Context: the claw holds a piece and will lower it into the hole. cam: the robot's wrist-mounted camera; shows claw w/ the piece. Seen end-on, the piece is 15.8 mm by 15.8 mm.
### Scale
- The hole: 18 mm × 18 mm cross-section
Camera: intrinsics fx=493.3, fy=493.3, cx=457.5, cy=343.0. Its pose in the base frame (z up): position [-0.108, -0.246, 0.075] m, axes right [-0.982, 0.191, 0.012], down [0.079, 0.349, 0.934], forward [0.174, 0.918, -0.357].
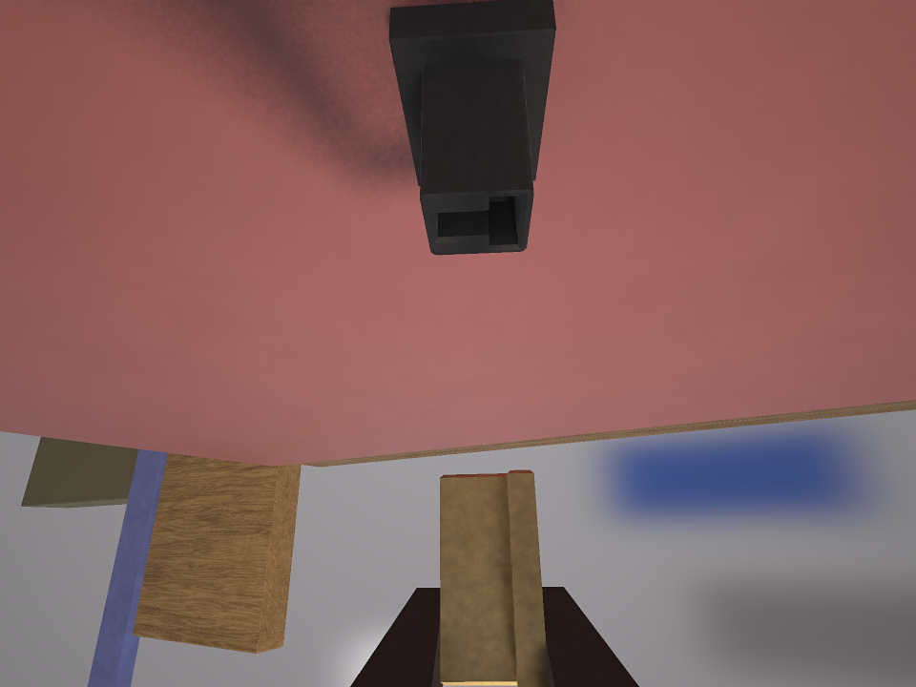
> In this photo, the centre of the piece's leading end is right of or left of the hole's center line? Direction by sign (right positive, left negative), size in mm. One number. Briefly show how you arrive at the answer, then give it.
Tip at (485, 475), hole at (477, 226)
Gap along the axis ≈ 51.7 mm
Pushed straight in, it lands at (477, 229)
Its miss has a component of 0.1 px right
Scale that way ≈ 4.65 px/mm
Offset = 0.1 / 4.65 = 0.0 mm
Answer: 0.0
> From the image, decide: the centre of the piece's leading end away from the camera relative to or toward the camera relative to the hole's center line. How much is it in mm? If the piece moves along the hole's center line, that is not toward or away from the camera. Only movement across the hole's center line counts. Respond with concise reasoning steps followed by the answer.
Tip at (485, 475), hole at (477, 226)
Gap along the axis ≈ 51.7 mm
Pushed straight in, it lands at (477, 229)
Its miss has a component of 2.9 px away from the camera
Scale that way ≈ 2.66 px/mm
Offset = 2.9 / 2.66 = 1.1 mm
Answer: away, 1.1 mm
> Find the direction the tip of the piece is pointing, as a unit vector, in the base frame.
[0.00, 0.00, -1.00]
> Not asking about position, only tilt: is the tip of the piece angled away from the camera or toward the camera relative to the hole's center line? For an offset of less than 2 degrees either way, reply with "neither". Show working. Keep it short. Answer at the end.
If it were straight, the piece would be seen about 84° from end-on
It's seen about 84° from end-on
Its tail end leans 84 - 84 = 0°
Answer: neither
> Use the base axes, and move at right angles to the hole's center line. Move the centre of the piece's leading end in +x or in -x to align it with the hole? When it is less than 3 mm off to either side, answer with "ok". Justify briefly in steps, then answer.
Move right ≈ 0.0 mm, along [-0.99, 0.14, 0.00]
Move away from the camera ≈ -1.1 mm, along [0.14, 0.99, 0.00]
x: 0.0 × -0.99 + -1.1 × 0.14 = -0.2 mm
Answer: ok
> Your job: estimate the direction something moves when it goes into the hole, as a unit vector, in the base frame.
[0.00, 0.00, -1.00]
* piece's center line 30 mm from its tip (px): (492, 672)
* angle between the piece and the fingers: 60 degrees
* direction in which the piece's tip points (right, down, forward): [-0.02, -0.93, 0.36]
